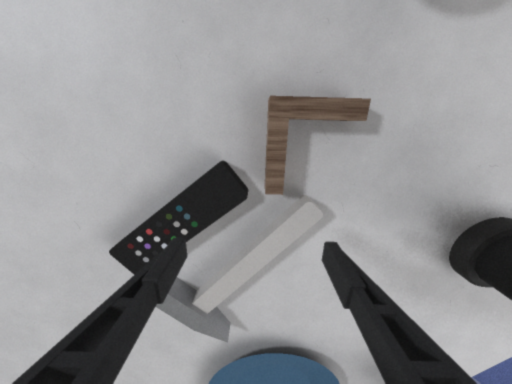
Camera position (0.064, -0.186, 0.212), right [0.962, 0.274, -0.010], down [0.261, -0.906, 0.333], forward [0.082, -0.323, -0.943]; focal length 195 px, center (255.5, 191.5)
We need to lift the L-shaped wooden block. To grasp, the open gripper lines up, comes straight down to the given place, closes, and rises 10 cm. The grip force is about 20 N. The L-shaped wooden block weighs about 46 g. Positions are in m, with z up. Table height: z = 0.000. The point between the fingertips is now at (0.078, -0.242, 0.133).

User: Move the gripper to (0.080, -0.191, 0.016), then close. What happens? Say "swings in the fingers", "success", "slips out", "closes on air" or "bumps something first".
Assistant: success

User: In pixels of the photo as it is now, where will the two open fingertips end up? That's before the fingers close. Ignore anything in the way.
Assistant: (238, 131) and (306, 133)
